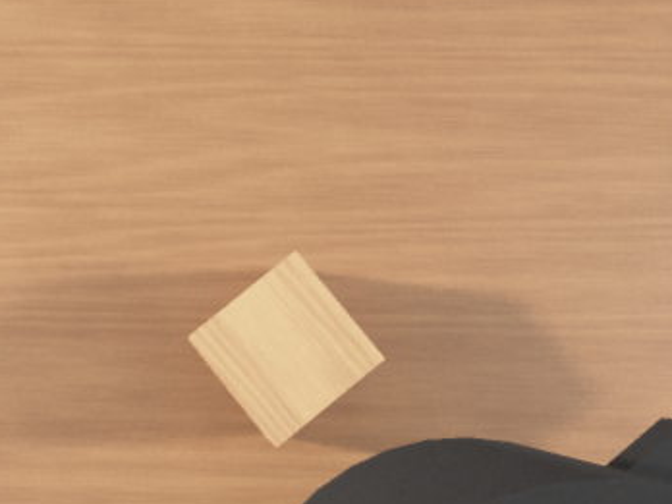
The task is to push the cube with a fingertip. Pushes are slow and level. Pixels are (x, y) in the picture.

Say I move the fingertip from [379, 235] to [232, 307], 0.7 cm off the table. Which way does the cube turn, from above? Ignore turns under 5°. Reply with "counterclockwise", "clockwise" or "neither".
counterclockwise
